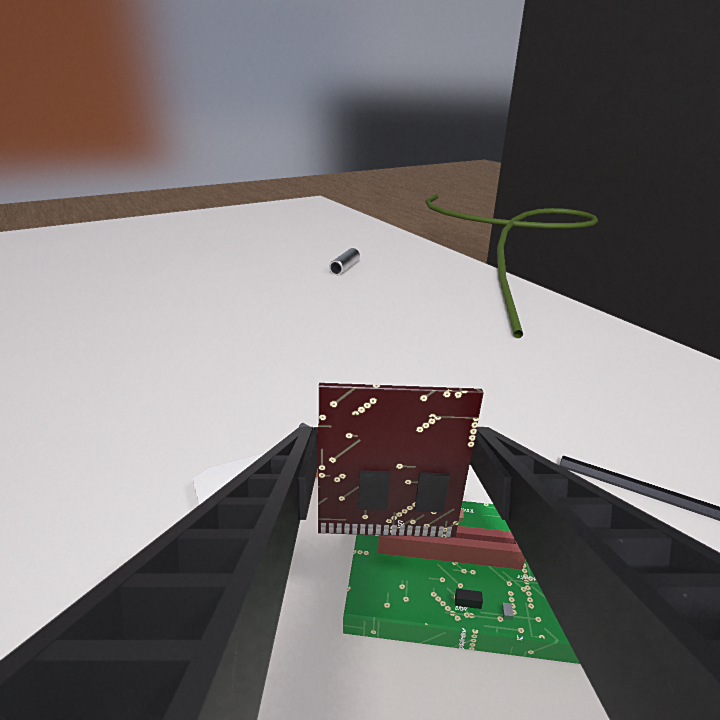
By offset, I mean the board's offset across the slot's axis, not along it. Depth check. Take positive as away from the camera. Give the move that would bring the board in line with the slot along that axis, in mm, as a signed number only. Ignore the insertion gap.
+12.7
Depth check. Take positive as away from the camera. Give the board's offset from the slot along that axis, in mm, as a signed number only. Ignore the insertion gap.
-12.7
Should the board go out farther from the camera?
Yes
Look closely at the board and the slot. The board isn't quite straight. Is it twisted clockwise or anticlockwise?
anticlockwise
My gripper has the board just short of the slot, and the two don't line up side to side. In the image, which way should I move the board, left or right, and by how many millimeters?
Right, 17.3 mm
